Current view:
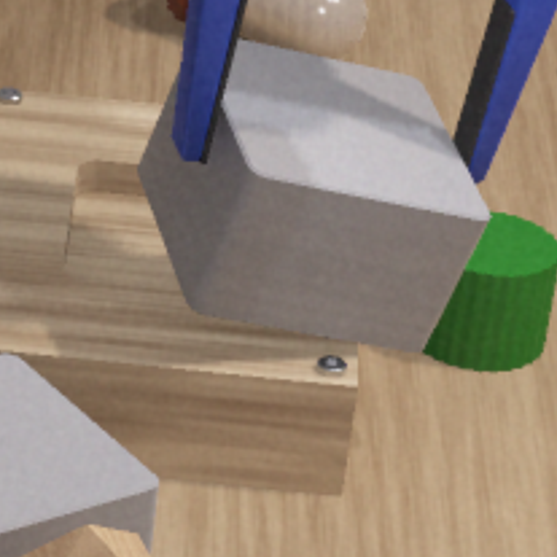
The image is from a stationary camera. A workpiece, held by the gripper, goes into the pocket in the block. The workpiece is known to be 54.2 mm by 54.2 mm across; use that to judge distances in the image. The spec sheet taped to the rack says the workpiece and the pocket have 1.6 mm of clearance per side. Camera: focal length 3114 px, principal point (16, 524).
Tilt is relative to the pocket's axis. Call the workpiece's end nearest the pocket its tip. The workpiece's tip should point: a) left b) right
b
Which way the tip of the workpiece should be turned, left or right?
It should be turned to the right.
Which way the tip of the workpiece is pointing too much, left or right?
It points too much to the left.
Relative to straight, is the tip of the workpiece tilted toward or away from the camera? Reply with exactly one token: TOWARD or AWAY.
AWAY
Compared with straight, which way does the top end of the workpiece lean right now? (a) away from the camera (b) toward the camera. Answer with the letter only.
b
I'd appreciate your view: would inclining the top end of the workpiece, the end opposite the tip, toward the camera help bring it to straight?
No
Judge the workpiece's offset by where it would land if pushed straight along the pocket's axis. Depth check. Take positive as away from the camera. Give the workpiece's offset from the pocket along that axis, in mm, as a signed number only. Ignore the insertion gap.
-27.2
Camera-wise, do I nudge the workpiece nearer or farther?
farther
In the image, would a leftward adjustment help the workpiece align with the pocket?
Yes
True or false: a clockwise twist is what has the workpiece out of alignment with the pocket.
False
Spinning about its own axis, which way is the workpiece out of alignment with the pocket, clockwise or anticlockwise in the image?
It's out anticlockwise.
